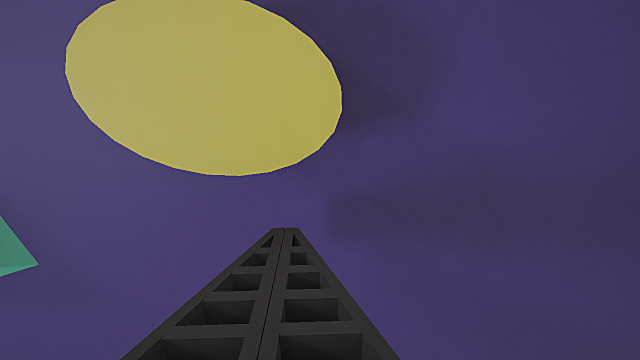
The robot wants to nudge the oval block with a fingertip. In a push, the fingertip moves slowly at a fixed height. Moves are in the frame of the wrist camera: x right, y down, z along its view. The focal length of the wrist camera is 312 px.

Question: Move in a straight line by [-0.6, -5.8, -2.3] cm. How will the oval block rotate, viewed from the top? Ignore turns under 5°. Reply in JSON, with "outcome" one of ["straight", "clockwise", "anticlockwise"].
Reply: {"outcome": "anticlockwise"}

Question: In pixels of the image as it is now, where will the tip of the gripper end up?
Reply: [257, 62]
